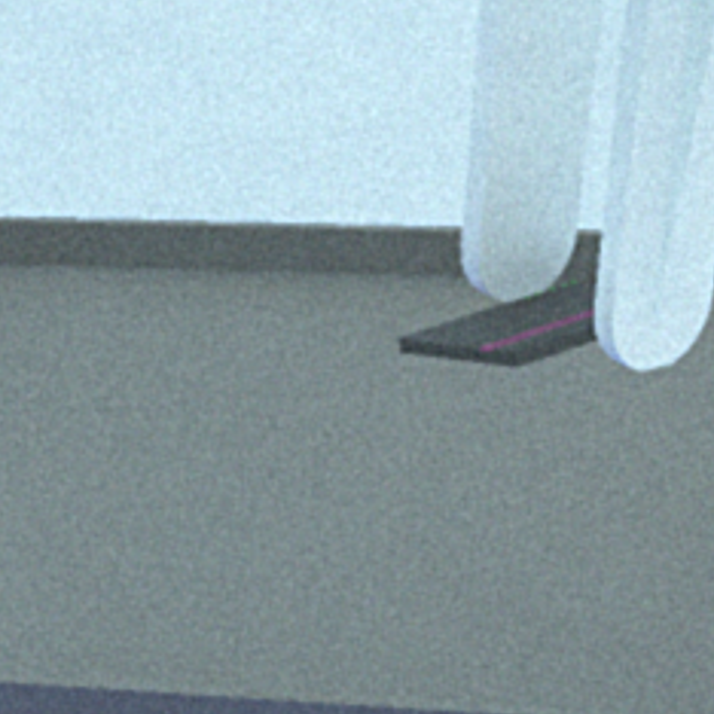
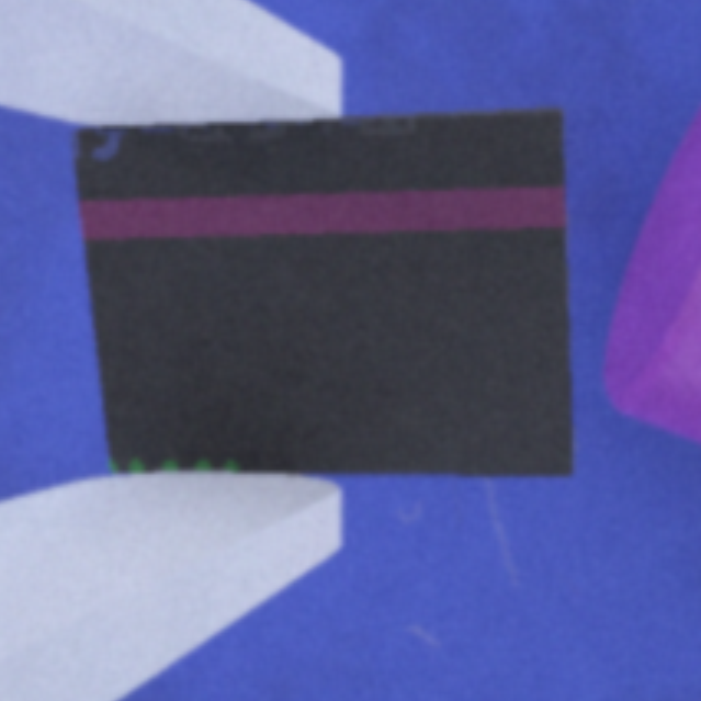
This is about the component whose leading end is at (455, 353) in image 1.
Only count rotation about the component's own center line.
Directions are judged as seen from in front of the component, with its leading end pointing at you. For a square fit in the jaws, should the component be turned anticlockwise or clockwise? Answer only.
Clockwise
